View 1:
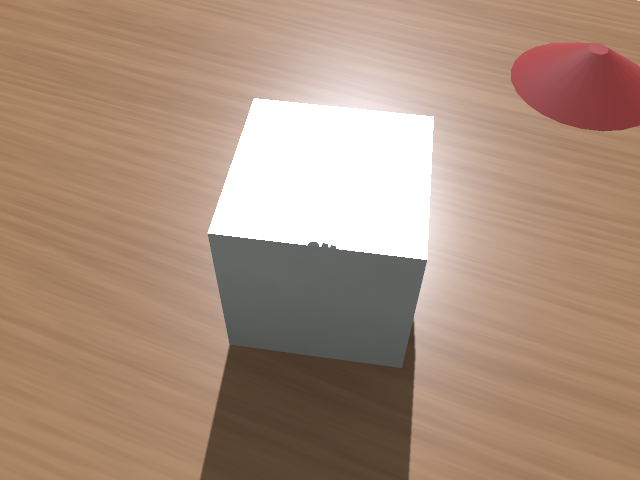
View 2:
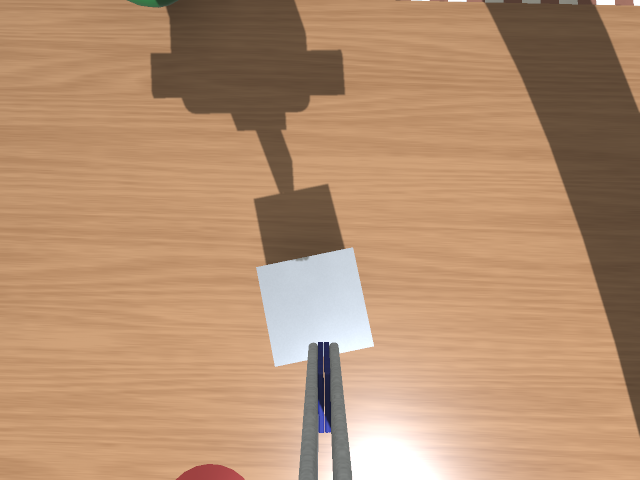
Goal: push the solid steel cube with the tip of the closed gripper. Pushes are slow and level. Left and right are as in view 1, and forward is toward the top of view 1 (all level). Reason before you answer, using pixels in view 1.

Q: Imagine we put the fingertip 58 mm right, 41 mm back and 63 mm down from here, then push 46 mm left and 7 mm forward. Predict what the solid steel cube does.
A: Center of mass: [328, 234]
Path: [566, 271] to [380, 249]
Looking along the push, its line passes 18 mm left of the center of mass.
Pushing on the left turns it clockwise.
Answer: It slides, and turns clockwise by about 15° (seen from above).
